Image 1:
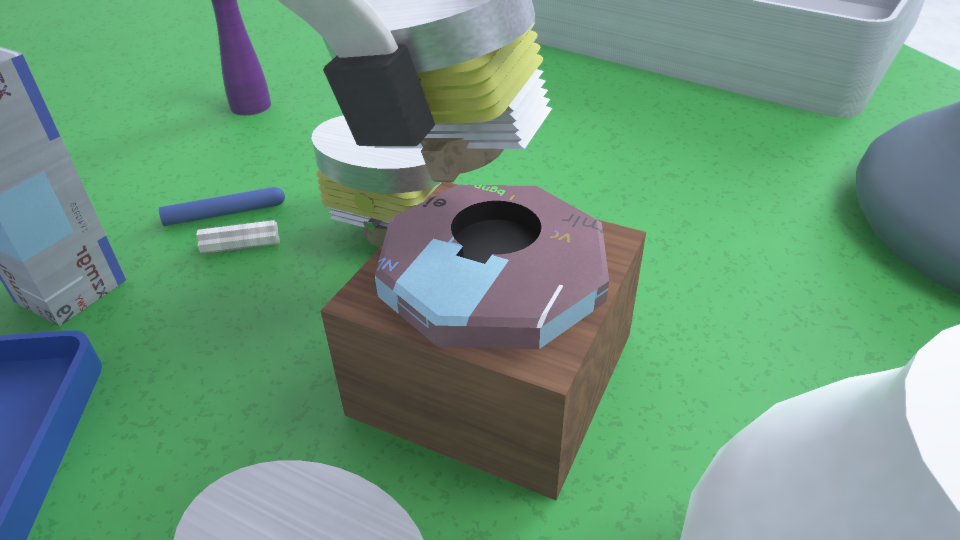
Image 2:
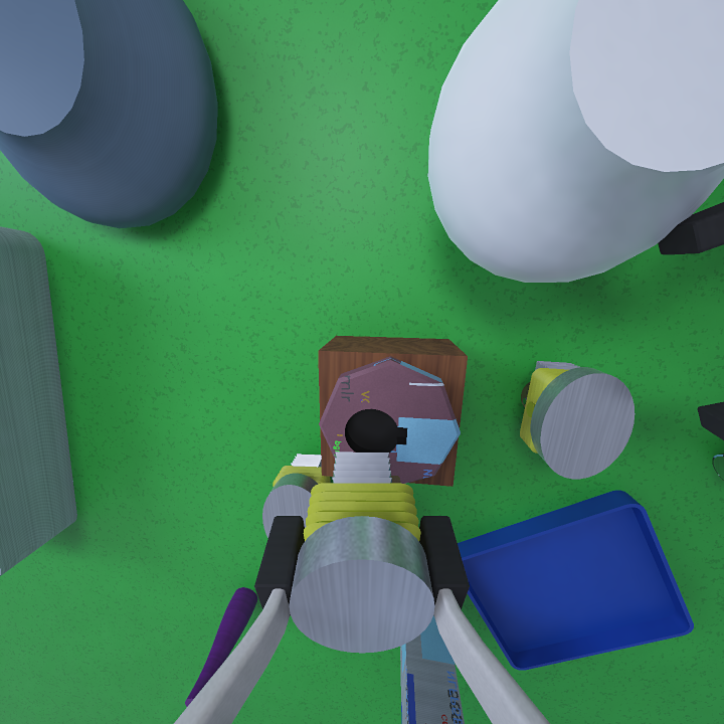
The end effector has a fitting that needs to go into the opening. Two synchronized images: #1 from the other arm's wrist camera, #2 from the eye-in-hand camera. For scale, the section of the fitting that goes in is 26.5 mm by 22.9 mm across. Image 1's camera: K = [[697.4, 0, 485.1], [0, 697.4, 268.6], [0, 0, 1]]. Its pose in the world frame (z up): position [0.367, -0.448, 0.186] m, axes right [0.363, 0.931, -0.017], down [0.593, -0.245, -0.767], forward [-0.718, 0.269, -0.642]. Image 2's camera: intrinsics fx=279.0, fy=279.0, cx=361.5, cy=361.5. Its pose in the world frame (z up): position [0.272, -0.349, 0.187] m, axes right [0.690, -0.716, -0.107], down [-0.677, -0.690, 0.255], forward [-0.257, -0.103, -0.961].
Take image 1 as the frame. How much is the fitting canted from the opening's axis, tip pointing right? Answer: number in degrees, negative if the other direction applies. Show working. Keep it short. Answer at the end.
Tip at (467, 151)
30 mm back along its center line: (433, 47)
If it were straight, that would be at (463, 43)
The difference has a component of 31.0 px left
At about 4.09 px/mm, that's 31.0 / 4.09 = 7.6 mm
Its tail end leans asin(7.6 / 30) = 15° that way, so its tip points right
So: 15
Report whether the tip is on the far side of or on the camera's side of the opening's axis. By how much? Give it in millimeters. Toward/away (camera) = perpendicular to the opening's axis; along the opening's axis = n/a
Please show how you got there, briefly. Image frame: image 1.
Image 1: tip at (467, 151), opening at (496, 226)
Image 2: tip at (362, 480), opening at (371, 434)
Let g be the gap along the axis, d the offset away from image 1's camera, and s the offset to the right in image 1
s ≈ -7.3 mm
In image 1 it looks 20.4 mm out along the axis: 0.8 g + 0.59 d + 0.01 s = 20.4
In image 2 it looks -1.1 mm across the axis (right is positive): -0.84 d - 0.54 s = -1.1
Solving: g = 21.2 mm, d = 6.0 mm
So: Far side, 6.0 mm
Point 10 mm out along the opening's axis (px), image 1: (495, 196)
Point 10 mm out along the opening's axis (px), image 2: (369, 445)
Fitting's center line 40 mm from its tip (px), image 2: (361, 600)
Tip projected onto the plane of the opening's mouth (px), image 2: (366, 451)
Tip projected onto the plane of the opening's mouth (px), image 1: (470, 214)
